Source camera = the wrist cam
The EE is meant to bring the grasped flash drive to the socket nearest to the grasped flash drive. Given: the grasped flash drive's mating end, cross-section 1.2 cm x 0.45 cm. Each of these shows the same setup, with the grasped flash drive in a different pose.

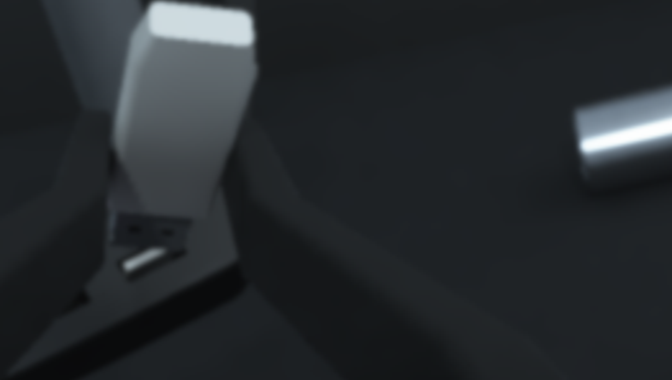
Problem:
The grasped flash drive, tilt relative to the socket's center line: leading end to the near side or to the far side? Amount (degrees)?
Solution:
10° to the near side

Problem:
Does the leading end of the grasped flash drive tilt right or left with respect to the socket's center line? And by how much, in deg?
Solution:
4° left

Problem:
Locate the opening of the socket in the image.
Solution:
[152, 257]

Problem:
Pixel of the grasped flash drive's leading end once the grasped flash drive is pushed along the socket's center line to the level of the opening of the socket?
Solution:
[141, 276]

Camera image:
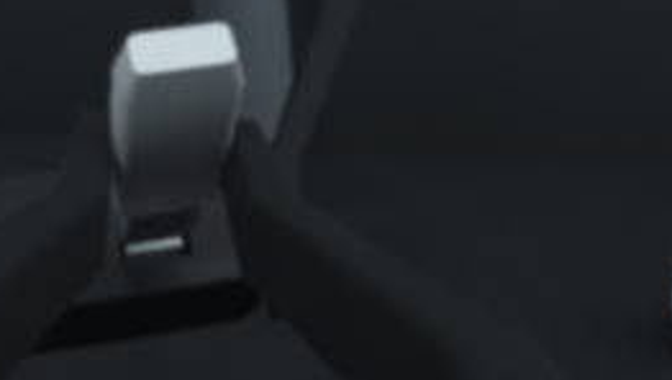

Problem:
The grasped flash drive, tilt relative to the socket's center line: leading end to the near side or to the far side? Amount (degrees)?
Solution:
0°

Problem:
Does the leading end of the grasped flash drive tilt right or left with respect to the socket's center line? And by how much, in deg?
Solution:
0°

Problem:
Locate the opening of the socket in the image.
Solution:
[155, 248]

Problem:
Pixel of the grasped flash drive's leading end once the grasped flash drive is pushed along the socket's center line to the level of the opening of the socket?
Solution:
[155, 248]

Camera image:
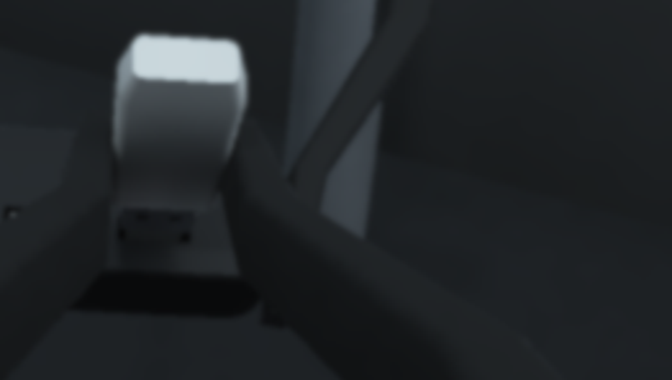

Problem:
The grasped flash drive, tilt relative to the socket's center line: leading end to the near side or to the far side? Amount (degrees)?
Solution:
0°

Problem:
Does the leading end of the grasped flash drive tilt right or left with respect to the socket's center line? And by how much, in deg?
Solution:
0°

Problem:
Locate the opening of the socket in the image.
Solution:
[154, 228]

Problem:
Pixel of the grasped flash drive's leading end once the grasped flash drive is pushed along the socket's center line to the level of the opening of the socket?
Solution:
[154, 228]

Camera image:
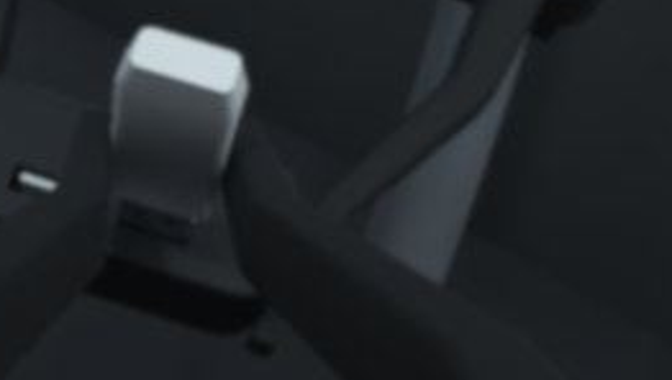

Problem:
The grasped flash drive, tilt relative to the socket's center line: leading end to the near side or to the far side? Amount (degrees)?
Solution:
0°

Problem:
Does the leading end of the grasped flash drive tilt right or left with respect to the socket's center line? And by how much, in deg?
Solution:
0°

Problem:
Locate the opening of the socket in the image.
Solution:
[155, 222]

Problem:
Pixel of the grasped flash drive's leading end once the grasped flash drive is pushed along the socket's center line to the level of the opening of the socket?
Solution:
[155, 222]

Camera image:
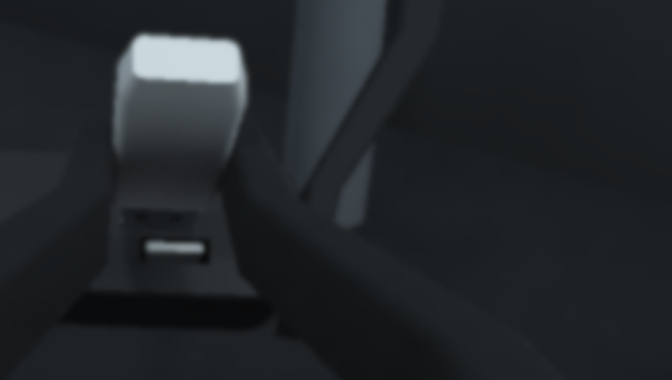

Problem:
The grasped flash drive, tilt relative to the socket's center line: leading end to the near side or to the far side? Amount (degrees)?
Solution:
2° to the near side

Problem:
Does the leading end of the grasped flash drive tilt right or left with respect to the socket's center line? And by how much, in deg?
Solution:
1° right

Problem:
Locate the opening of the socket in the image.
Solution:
[175, 250]

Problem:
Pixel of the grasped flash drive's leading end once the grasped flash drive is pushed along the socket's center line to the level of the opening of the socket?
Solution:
[152, 239]

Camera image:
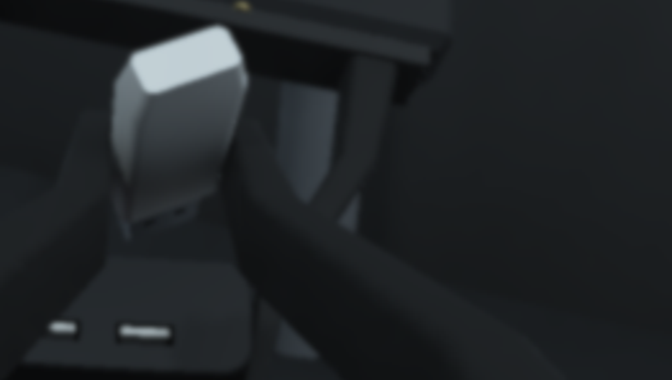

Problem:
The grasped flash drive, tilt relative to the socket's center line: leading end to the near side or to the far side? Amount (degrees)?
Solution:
6° to the far side

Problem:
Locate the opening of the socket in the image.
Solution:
[145, 334]

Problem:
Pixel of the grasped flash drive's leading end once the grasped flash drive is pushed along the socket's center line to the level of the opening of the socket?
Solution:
[137, 333]

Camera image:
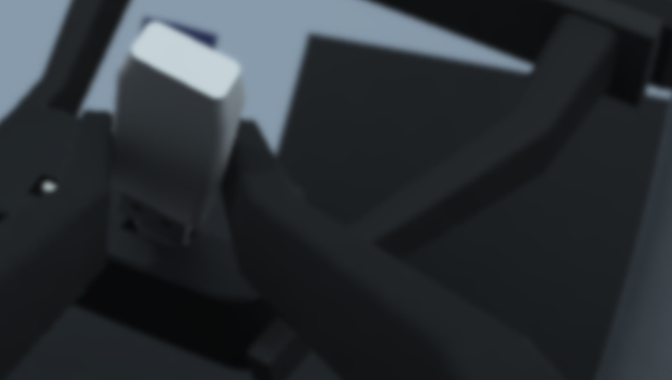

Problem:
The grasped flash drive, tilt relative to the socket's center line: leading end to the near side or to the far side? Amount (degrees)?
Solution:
18° to the far side

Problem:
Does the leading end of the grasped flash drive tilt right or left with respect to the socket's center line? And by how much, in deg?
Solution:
9° left

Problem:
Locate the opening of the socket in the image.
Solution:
[158, 228]

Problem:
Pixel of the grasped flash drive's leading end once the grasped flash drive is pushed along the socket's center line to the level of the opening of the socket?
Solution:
[158, 228]

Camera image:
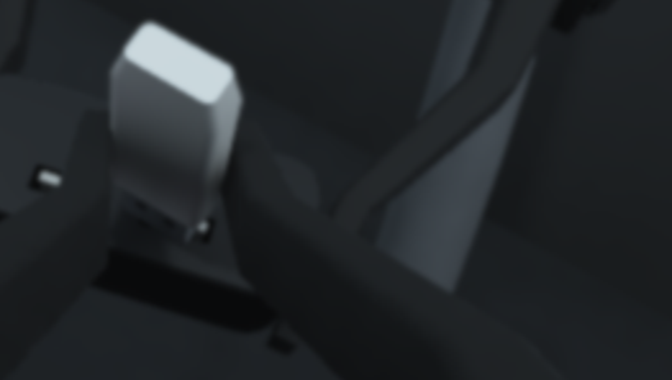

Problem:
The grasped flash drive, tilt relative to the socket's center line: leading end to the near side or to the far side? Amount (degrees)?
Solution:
1° to the far side

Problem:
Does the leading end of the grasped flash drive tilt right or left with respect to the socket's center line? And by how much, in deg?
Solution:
1° right

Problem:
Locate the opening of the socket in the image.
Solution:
[177, 221]

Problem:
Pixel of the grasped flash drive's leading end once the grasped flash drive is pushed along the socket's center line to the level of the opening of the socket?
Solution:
[161, 217]
